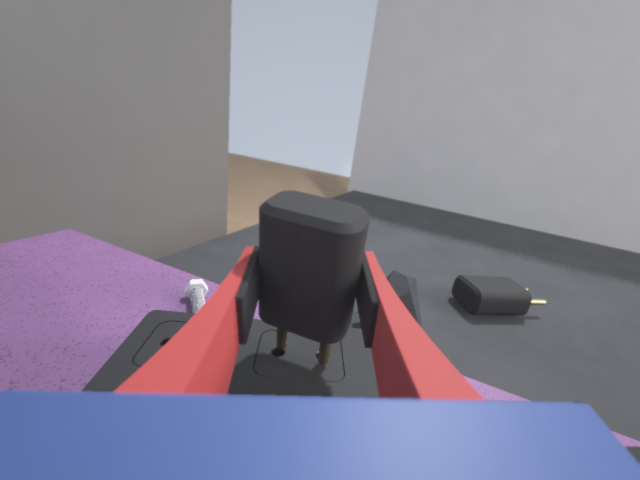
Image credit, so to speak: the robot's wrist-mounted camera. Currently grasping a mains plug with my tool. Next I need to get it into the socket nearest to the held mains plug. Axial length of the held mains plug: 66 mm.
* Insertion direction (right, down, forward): [-0.13, 0.92, 0.36]
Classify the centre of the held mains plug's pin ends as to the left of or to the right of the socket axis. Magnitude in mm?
1 mm right
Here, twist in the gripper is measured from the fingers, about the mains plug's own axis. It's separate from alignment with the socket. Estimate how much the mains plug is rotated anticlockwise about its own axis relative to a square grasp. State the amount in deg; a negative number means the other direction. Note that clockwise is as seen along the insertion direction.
-22
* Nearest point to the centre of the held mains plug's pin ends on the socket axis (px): [300, 349]
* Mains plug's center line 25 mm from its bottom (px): [306, 306]
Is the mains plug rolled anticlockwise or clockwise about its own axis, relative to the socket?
Clockwise
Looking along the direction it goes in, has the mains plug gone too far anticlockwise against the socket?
No
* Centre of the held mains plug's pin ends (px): [301, 353]
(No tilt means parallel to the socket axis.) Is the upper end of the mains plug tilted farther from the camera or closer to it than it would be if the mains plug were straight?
closer
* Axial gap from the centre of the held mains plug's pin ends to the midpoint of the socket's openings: 2 mm
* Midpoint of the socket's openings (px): [300, 353]
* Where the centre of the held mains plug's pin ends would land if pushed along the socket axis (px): [301, 357]
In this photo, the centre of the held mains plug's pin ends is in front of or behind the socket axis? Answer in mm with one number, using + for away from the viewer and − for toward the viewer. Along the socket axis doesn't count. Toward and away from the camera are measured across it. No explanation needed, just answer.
-2
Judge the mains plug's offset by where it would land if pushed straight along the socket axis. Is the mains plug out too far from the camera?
No
